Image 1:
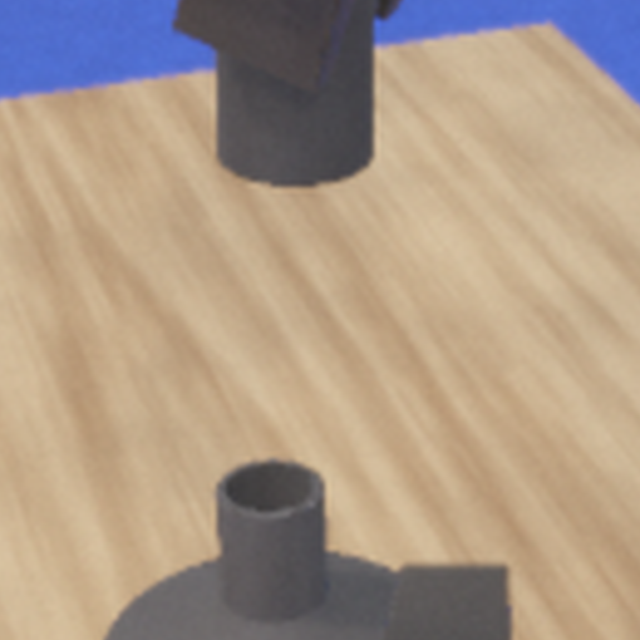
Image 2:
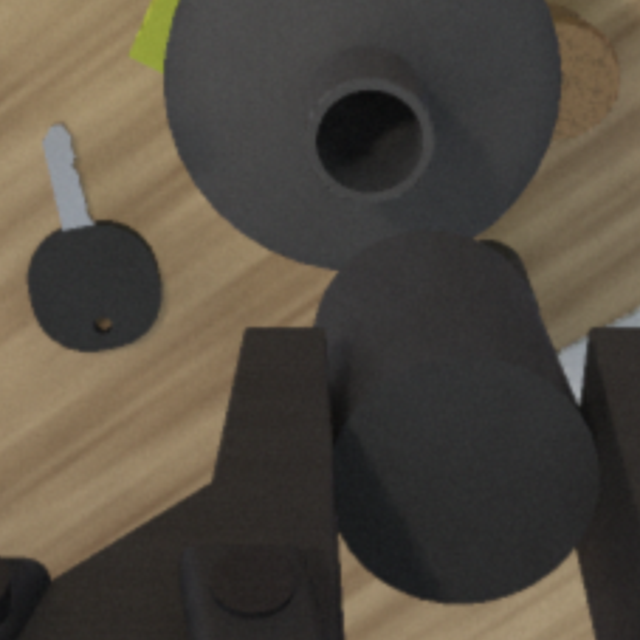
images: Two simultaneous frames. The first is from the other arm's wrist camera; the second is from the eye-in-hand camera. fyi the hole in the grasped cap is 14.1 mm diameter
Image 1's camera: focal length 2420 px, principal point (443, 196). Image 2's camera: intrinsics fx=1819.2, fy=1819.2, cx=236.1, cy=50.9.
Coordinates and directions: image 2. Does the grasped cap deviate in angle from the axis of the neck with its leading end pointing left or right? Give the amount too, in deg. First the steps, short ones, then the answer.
Leading end at (425, 336)
20 mm back along its center line: (456, 455)
If it were straight, that would be at (445, 449)
The difference has a component of 9.5 px right
At about 15.33 px/mm, that's 9.5 / 15.33 = 0.6 mm
Its tail end leans asin(0.6 / 20) = 2° that way, so its leading end points left
Answer: 2° left

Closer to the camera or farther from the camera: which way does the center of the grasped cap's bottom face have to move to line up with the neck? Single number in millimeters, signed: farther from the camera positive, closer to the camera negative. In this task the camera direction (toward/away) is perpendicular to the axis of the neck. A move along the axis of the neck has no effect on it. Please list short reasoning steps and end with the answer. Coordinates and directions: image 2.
Image 2: leading end at (425, 336), neck at (369, 141)
Image 1: leading end at (295, 156), neck at (269, 486)
Let g be the gap along the axis, d the offset away from image 2's camera, and s the offset to the right in image 2
s ≈ 2.1 mm
In image 2 it looks 15.2 mm out along the axis: 0.27 g + 0.96 d - 0.02 s = 15.2
In image 1 it looks 35.8 mm out along the axis: 0.85 g - 0.12 d + 0.52 s = 35.8
Solving: g = 41.4 mm, d = 4.2 mm
Answer: -4.2

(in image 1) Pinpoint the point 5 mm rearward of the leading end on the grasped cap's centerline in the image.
(295, 114)

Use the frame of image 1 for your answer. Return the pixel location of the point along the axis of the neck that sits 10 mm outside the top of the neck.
(266, 412)

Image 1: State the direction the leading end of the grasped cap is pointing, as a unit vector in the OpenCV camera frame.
[-0.02, 0.91, 0.41]

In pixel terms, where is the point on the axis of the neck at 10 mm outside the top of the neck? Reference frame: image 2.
(373, 170)

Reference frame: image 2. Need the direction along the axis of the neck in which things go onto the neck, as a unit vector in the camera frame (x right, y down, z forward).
[0.04, -0.22, 0.98]

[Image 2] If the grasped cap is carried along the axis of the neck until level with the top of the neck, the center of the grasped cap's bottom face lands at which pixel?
(397, 179)

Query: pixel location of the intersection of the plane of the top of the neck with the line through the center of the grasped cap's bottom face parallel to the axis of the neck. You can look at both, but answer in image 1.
(308, 479)

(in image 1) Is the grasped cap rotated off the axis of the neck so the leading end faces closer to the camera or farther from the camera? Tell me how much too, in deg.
1° closer

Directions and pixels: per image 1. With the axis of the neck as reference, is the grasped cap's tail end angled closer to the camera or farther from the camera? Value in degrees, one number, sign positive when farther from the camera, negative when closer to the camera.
1

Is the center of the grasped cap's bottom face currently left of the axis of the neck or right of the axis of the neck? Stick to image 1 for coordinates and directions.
Right
